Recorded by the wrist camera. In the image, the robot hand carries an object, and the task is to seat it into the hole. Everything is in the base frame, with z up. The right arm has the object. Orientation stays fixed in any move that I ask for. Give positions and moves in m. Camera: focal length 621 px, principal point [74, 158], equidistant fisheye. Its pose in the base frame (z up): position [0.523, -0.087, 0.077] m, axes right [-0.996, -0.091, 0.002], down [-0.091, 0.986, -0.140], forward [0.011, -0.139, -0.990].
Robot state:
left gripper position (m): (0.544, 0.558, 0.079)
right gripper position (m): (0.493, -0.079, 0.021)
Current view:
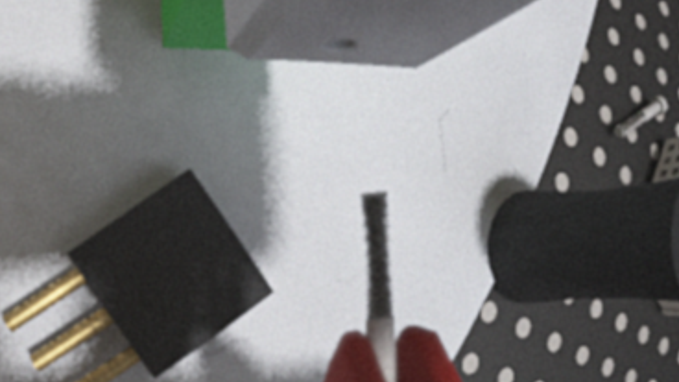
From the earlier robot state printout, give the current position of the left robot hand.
(0.544, 0.558, 0.079)
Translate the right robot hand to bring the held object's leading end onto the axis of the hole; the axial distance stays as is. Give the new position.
(0.494, -0.079, 0.018)
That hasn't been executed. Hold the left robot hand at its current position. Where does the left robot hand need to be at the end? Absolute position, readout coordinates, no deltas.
(0.544, 0.558, 0.079)
